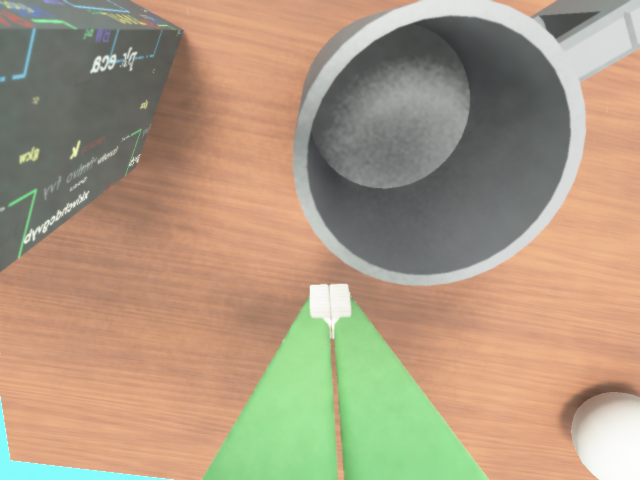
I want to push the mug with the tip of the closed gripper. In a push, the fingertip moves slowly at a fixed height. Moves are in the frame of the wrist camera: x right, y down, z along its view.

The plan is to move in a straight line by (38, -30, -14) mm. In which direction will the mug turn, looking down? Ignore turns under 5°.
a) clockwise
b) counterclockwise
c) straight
b

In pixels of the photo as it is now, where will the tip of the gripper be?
(446, 204)
